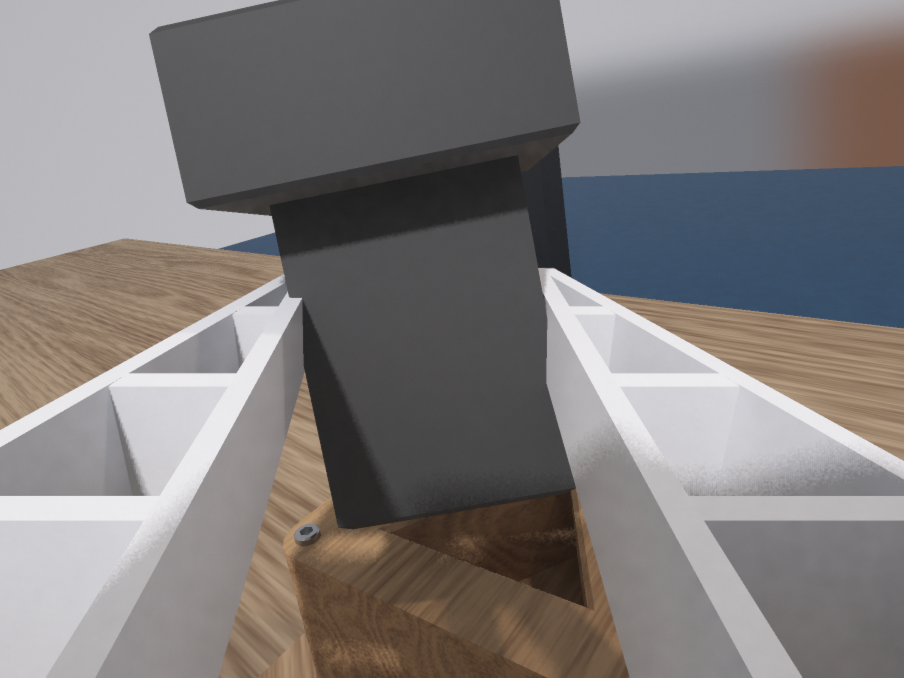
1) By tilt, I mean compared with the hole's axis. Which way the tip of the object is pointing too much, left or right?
It points too much to the right.
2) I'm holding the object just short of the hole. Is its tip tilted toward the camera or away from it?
Toward the camera.
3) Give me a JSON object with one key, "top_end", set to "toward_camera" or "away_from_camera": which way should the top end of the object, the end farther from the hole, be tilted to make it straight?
{"top_end": "toward_camera"}
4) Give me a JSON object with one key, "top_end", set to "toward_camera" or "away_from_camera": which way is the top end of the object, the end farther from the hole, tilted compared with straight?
{"top_end": "away_from_camera"}
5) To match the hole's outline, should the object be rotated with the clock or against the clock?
with
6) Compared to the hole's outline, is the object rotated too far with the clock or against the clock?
against
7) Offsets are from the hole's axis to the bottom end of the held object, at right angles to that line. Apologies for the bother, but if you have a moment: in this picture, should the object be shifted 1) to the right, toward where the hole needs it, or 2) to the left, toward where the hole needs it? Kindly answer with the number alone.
1
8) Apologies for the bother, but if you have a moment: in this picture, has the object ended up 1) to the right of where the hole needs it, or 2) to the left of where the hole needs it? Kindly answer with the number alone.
2
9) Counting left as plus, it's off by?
8 mm
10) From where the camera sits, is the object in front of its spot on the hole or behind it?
in front
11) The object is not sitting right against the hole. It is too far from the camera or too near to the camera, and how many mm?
Too near to the camera, by 4 mm.
